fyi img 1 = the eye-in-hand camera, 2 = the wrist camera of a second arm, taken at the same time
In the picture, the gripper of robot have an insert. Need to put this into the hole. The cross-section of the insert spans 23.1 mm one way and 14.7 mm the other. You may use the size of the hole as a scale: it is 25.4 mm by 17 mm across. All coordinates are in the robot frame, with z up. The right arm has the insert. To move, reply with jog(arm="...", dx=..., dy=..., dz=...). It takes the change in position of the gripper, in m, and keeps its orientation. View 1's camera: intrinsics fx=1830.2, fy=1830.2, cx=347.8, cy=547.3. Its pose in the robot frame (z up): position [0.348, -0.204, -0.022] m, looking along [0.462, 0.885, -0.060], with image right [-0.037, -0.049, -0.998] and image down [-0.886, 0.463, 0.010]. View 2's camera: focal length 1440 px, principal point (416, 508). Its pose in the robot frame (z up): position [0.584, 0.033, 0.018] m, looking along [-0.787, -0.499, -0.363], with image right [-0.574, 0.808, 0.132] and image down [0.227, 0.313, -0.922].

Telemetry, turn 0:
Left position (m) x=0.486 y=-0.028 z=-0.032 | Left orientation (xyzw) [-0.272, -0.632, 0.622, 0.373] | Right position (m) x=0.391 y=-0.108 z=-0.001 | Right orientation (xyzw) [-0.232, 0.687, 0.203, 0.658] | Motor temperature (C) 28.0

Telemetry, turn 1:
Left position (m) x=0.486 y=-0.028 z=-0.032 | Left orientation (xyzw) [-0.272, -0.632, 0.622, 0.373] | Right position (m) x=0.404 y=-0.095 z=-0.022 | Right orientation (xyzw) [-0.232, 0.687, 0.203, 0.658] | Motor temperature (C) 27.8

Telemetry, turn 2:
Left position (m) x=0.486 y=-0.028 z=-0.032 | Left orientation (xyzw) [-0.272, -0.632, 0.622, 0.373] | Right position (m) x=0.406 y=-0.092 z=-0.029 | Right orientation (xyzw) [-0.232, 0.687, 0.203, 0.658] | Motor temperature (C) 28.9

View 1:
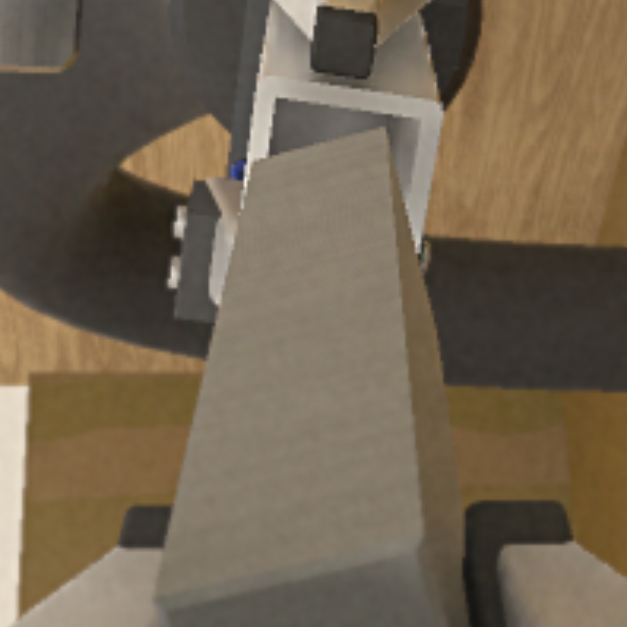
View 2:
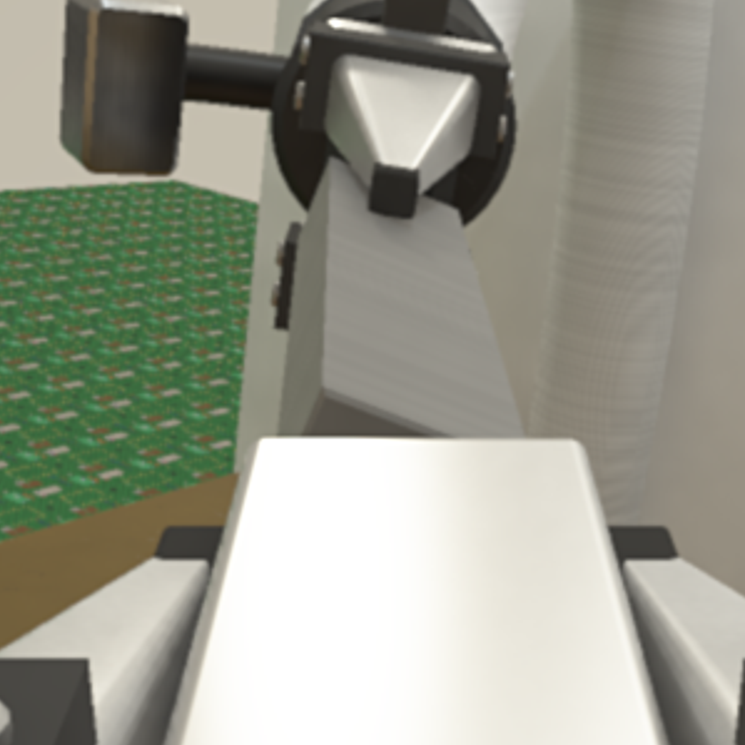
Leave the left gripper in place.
jog(arm="left", dx=0.000, dy=0.000, dz=0.000)
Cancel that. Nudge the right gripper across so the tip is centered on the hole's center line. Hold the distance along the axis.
jog(arm="right", dx=-0.001, dy=0.001, dz=0.001)
